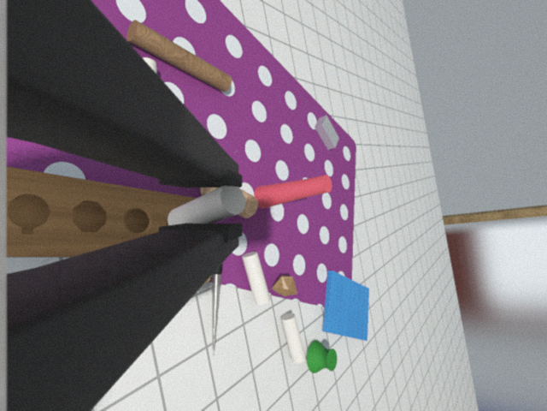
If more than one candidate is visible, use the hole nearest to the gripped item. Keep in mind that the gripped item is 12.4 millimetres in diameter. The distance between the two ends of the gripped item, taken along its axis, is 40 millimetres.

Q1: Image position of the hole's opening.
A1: (138, 220)

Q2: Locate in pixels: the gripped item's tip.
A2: (179, 221)

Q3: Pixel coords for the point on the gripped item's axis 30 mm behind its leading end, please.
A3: (218, 205)

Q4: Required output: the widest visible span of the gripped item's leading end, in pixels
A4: 26 px

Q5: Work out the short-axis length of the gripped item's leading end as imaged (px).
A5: 23 px

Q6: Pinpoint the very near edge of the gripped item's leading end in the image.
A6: (168, 223)

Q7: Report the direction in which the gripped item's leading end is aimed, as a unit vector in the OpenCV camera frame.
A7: [-0.72, 0.25, 0.65]

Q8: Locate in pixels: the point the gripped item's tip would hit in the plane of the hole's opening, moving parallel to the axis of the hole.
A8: (135, 229)

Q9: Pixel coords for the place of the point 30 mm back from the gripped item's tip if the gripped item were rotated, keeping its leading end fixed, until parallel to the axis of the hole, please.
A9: (221, 213)

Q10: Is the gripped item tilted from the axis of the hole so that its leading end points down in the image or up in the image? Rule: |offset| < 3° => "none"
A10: down

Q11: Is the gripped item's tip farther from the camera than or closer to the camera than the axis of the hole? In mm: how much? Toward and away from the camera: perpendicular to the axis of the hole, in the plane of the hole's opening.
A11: closer, 2.7 mm

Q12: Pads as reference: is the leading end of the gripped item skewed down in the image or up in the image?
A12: down
